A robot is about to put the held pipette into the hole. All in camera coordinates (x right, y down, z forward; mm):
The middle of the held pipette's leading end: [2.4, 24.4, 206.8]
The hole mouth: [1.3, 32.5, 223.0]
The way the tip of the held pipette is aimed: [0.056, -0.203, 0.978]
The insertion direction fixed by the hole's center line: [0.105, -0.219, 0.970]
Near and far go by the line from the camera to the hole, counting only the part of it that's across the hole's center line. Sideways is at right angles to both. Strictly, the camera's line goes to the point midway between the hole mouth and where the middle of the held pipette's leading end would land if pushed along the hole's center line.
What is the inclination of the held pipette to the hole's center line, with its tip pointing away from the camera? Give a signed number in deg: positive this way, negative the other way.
2

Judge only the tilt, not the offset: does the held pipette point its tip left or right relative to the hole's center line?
left

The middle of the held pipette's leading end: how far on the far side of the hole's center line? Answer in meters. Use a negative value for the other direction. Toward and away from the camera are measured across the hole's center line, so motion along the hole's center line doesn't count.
-0.0117
